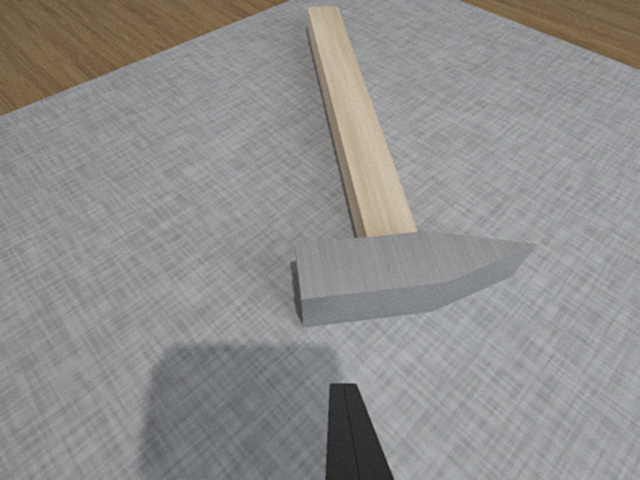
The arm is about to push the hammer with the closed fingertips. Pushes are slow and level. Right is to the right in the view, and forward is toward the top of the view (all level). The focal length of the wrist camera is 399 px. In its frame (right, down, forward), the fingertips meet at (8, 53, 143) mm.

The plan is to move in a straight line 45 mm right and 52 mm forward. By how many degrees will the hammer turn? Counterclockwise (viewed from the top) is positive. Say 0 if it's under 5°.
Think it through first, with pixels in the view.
The push goes from (342, 388) to (442, 267).
In the view, it goes mostly up.
The center of mass is at (384, 245). Projected to the push's height, it's at (386, 234).
The push's line passes right of the center of mass.
Pushing up, right of the center of mass, turns it counterclockwise.
Answer: 9

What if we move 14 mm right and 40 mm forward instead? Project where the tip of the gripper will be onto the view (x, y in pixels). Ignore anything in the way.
(372, 290)

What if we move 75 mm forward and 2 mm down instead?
(337, 227)

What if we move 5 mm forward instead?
(342, 375)

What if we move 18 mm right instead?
(394, 388)

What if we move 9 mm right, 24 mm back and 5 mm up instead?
(375, 462)

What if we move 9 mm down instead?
(341, 394)

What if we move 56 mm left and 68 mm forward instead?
(216, 236)
